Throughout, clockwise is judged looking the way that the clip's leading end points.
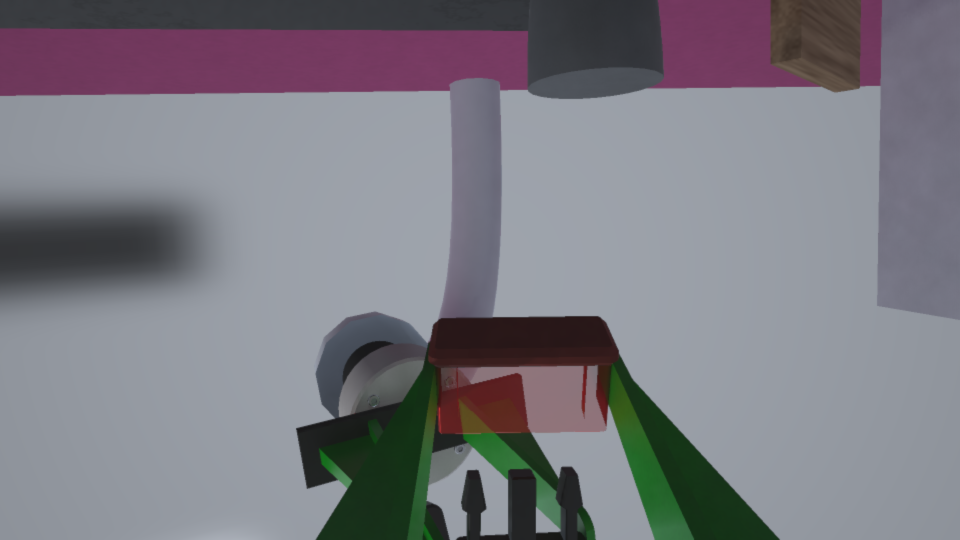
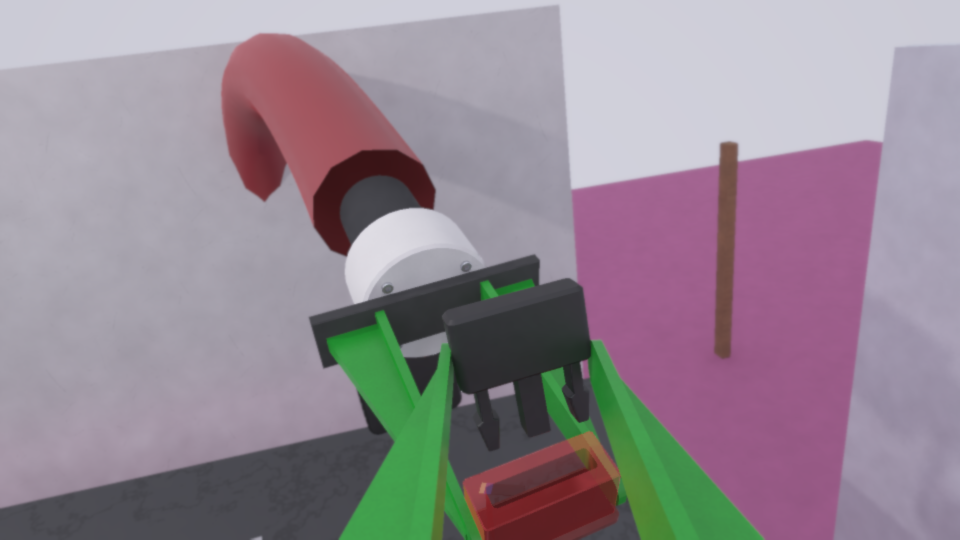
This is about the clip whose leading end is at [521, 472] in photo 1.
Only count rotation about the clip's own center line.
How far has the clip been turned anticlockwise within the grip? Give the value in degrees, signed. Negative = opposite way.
14
